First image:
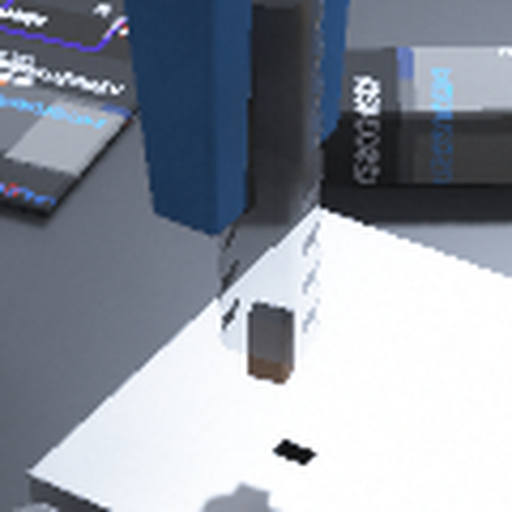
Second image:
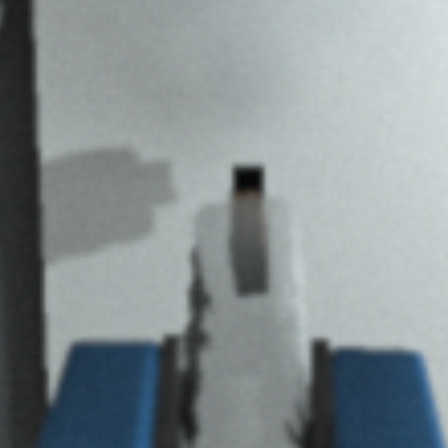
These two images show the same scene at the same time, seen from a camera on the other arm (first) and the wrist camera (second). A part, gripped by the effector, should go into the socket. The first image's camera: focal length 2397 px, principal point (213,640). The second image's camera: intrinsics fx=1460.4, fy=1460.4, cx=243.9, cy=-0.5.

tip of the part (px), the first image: (271,375)
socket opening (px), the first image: (294,452)
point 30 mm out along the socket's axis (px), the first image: (293,235)
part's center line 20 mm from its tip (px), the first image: (269,228)
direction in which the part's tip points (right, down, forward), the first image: [0.03, 0.70, 0.72]
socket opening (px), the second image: (247,188)
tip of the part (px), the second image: (250,213)
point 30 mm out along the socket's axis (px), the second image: (243,399)
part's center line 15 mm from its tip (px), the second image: (247,319)
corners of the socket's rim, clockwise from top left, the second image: (231,165), (265,165), (264,211), (230,210)
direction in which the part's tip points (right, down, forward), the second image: [0.02, -0.40, 0.92]
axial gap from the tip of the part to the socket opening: 9.7 mm
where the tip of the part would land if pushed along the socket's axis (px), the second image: (251,157)
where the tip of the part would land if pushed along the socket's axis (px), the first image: (272,441)
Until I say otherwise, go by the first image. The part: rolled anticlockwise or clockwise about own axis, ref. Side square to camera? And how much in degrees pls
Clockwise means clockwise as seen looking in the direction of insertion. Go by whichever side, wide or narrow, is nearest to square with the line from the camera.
Can't tell exactly from this view: somewhere between 43° clockwise and 4° clockwise. A closer look or another angle would help.
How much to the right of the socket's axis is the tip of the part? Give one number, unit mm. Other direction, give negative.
-2.6
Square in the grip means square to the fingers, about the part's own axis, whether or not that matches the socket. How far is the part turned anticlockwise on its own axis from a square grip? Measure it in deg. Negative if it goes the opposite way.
10
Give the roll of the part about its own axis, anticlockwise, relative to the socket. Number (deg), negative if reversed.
10
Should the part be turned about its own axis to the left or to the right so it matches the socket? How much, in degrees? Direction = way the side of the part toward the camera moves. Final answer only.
10° left
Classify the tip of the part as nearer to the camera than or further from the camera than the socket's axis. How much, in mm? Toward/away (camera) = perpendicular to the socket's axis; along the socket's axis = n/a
2.0 mm further
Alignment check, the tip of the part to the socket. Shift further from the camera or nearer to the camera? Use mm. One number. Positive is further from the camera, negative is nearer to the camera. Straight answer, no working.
-2.0
